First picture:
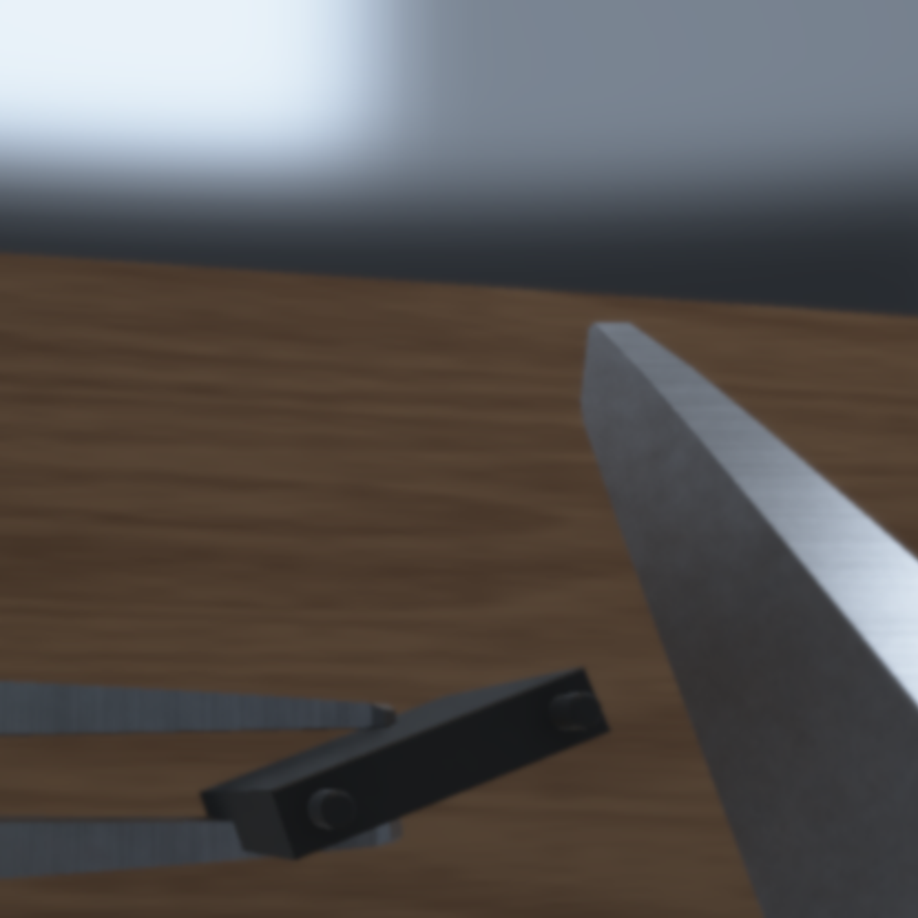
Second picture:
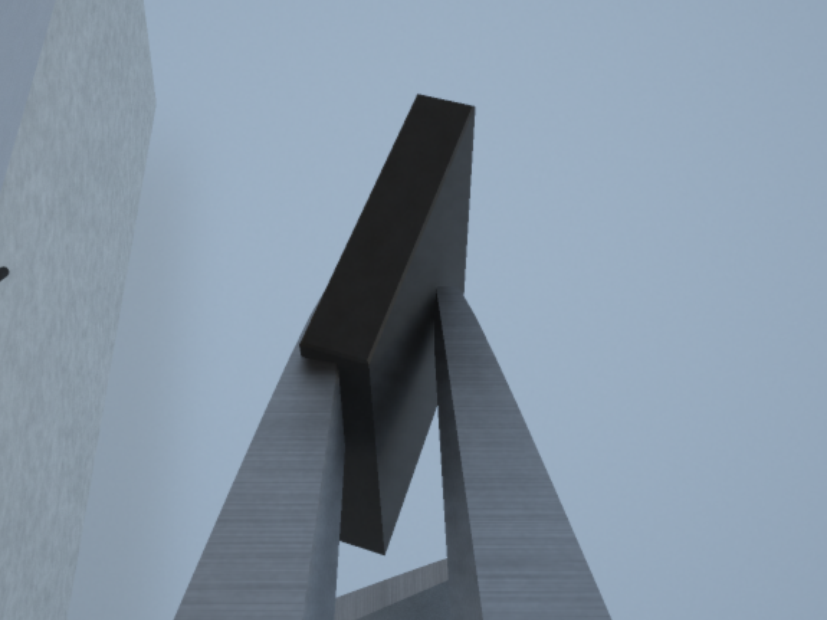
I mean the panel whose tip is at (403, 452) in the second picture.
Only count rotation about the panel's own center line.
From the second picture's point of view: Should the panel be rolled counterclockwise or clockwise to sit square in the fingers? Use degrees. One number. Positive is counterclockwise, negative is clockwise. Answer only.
19
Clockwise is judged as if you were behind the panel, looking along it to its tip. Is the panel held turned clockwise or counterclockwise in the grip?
clockwise
